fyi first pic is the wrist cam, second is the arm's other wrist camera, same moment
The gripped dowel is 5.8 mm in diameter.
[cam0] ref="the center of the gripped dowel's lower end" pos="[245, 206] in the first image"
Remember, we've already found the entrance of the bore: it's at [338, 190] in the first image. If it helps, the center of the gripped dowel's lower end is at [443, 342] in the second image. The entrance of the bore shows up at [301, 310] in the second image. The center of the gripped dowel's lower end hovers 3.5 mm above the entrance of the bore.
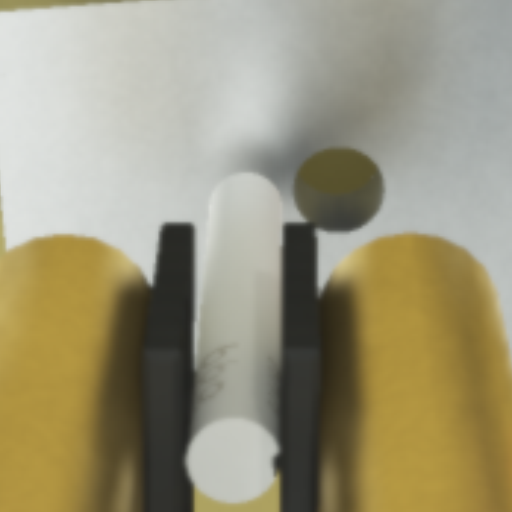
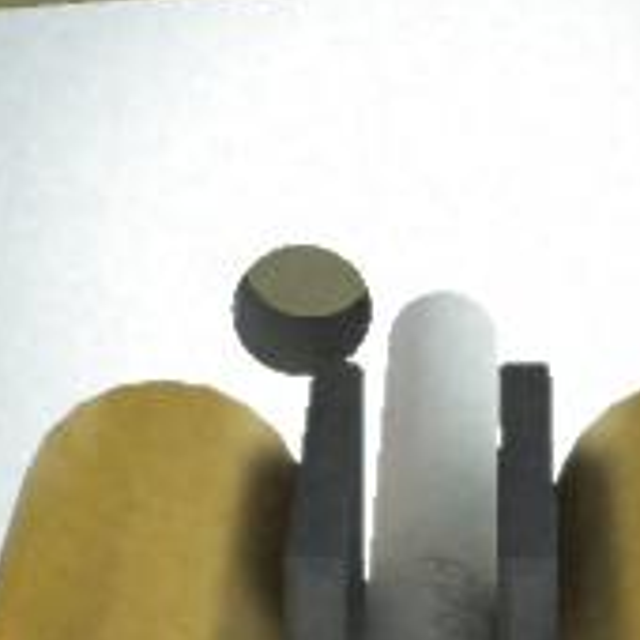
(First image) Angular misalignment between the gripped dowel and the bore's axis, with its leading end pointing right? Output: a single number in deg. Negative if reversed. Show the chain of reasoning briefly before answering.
Leading end at [245, 206]
30 mm back along its center line: [236, 400]
If it were straight, that would be at [236, 400]
The difference has a component of 0.0 px right
At about 15.18 px/mm, that's 0.0 / 15.18 = 0.0 mm
Its back end leans asin(0.0 / 30) = 0° that way
Final answer: 0

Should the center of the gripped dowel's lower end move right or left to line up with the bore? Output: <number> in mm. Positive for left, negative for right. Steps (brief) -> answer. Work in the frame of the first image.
Leading end at [245, 206], bore at [338, 190]
Gap along the axis ≈ 3.5 mm
Pushed straight in, it lands at [246, 188]
Its miss has a component of 92.2 px left
Scale that way ≈ 12.2 px/mm
Offset = 92.2 / 12.2 = 7.6 mm
Final answer: -7.6

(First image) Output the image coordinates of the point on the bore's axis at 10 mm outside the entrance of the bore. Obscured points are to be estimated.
[341, 244]

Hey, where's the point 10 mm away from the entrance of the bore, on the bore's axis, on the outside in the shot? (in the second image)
[289, 395]

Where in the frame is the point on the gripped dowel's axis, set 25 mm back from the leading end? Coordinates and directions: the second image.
[431, 585]

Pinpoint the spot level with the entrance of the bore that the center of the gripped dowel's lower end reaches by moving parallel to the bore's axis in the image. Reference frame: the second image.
[444, 313]

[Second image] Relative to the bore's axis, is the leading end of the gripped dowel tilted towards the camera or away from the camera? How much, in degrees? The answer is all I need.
0°
